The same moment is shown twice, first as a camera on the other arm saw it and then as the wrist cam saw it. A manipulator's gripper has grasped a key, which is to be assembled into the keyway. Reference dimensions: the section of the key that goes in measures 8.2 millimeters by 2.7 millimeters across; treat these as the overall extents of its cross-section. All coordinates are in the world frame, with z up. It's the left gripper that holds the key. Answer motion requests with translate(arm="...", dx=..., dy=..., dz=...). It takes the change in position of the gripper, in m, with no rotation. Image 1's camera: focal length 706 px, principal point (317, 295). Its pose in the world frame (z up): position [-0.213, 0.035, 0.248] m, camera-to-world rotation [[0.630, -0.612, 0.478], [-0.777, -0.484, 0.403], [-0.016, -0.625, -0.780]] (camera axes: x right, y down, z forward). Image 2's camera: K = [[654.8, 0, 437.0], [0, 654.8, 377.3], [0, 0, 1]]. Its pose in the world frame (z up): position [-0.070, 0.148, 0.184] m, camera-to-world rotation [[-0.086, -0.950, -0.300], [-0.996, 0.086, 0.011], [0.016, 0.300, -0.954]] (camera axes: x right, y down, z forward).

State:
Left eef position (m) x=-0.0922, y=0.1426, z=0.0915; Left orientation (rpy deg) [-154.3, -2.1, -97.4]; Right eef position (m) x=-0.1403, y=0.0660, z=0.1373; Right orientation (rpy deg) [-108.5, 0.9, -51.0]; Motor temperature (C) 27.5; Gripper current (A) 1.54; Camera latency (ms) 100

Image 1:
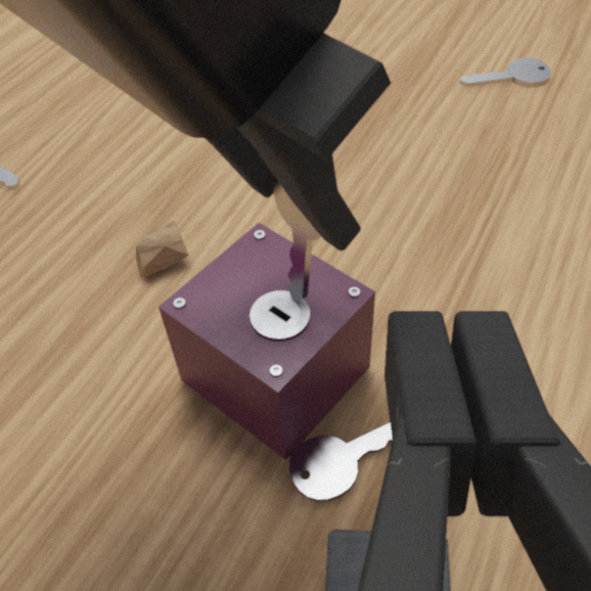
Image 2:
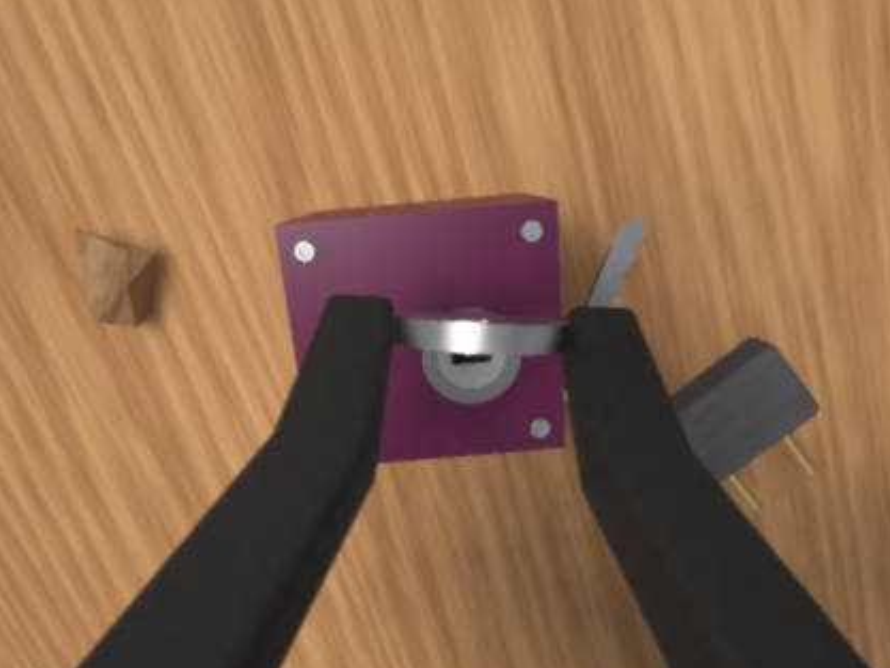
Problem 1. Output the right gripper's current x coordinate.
-0.1403 m

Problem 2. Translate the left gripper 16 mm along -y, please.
translate(arm="left", dx=0.0000, dy=-0.0160, dz=0.0000)

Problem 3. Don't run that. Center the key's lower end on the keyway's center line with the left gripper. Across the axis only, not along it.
translate(arm="left", dx=-0.0089, dy=0.0001, dz=0.0000)
